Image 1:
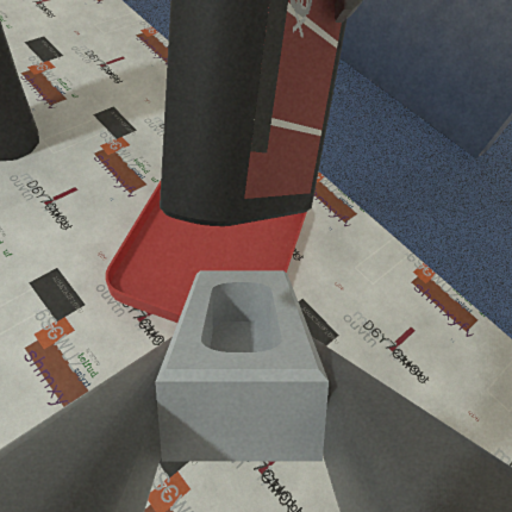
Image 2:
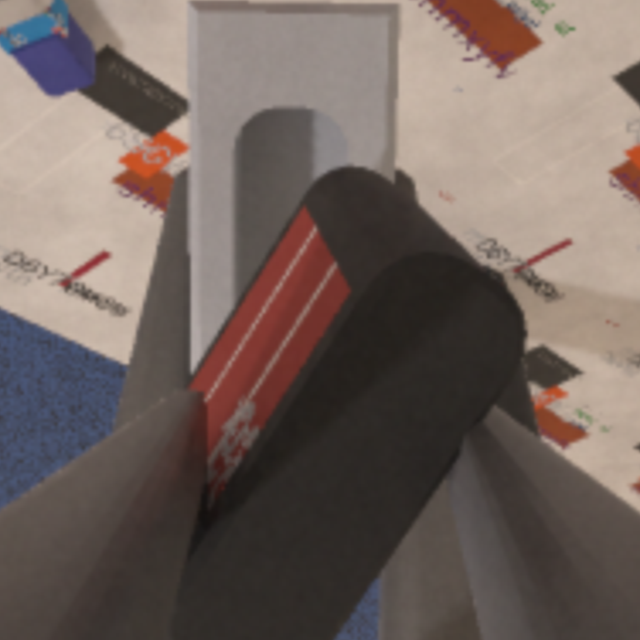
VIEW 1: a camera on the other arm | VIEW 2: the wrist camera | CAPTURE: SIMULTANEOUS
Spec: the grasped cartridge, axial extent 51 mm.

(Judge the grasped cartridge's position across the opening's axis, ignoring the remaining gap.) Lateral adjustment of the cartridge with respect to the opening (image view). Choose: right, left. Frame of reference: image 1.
Left
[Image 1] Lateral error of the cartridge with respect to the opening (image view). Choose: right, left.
Right
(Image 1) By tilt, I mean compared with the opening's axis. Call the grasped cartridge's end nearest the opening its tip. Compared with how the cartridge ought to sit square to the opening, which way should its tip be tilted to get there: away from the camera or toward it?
Toward it
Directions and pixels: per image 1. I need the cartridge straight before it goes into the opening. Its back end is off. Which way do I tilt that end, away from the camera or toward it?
Away from the camera.
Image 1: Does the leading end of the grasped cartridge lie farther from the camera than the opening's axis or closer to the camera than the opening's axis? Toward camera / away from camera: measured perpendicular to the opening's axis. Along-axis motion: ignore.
Closer
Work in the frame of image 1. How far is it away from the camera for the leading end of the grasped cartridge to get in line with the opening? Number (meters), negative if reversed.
0.003
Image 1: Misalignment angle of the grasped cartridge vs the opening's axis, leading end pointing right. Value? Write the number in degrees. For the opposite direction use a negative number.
-7
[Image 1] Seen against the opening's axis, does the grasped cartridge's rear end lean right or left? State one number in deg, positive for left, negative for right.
-7
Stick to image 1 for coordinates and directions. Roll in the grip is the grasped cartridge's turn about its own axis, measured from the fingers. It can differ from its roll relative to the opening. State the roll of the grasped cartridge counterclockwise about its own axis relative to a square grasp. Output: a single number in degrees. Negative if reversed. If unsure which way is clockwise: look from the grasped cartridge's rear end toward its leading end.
-32
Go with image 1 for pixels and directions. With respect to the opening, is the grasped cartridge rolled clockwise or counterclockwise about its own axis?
Clockwise
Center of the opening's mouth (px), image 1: (241, 309)
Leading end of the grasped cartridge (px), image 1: (246, 212)
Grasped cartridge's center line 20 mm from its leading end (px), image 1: (258, 113)
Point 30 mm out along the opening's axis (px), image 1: (241, 184)
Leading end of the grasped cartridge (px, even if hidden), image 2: (290, 327)
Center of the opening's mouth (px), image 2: (290, 266)
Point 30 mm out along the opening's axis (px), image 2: (281, 314)
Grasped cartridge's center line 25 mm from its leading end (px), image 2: (311, 391)
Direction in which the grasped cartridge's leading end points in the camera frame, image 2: [-0.14, -0.25, 0.96]
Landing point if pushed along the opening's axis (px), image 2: (296, 286)
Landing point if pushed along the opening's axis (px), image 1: (245, 314)
